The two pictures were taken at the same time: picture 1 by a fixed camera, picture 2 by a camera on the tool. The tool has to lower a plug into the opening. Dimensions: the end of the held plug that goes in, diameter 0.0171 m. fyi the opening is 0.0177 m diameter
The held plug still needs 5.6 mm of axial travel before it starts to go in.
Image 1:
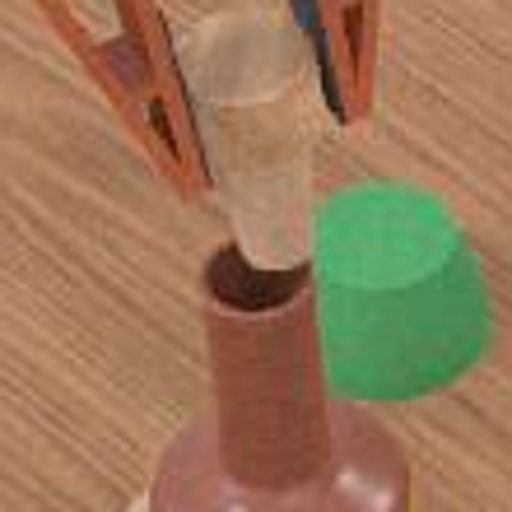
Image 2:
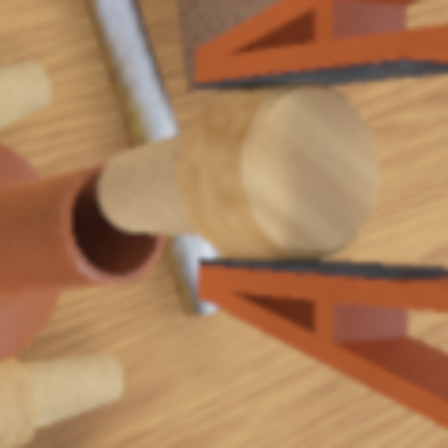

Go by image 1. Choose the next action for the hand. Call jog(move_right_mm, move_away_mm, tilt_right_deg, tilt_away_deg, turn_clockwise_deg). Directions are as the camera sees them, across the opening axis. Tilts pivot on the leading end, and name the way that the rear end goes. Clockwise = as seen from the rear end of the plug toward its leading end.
jog(-4.5, -1.6, 3, 0, 0)

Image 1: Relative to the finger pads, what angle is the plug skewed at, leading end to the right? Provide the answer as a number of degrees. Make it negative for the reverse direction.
-4

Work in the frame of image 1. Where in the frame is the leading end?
(278, 244)

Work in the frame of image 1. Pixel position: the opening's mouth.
(256, 274)

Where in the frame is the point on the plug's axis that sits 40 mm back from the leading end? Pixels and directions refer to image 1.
(247, 81)

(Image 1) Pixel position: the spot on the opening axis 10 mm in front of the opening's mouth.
(251, 235)

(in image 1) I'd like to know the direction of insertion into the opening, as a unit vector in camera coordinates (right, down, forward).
[-0.02, 0.69, 0.73]

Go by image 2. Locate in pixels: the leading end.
(133, 191)

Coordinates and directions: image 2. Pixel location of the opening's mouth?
(116, 223)

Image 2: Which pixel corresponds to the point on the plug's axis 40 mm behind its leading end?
(286, 172)

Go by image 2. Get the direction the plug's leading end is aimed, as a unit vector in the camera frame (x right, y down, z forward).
[-0.59, 0.04, 0.81]

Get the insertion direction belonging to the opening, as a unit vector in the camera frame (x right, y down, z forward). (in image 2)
[-0.60, 0.09, 0.79]

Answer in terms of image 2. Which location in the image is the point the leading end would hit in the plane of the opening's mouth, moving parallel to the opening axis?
(114, 194)

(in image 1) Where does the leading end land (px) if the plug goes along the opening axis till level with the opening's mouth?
(280, 265)
